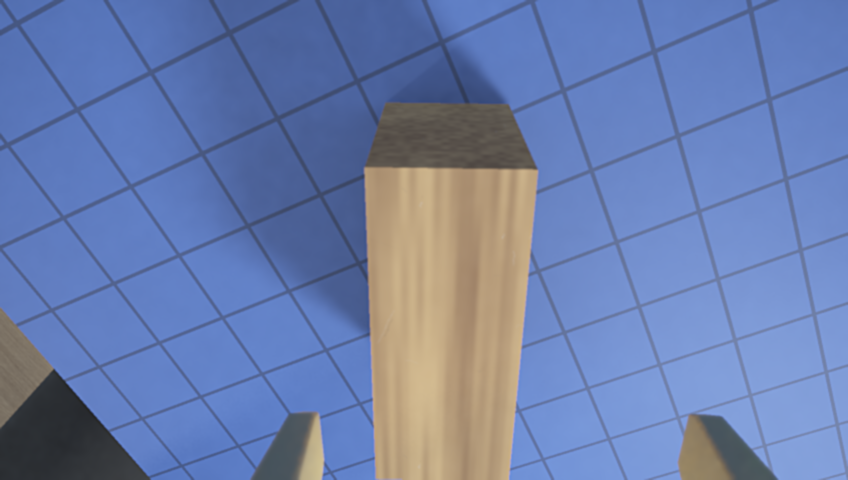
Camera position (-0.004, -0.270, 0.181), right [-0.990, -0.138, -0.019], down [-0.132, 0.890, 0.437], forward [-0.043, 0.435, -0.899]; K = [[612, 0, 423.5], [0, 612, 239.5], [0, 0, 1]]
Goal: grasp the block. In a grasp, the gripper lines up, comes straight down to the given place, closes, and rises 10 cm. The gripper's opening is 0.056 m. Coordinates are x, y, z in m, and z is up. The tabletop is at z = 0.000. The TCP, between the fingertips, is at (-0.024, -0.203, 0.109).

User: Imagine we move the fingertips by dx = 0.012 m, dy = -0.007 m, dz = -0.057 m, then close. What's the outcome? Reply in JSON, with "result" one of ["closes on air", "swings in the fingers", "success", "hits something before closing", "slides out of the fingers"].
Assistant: {"result": "success"}
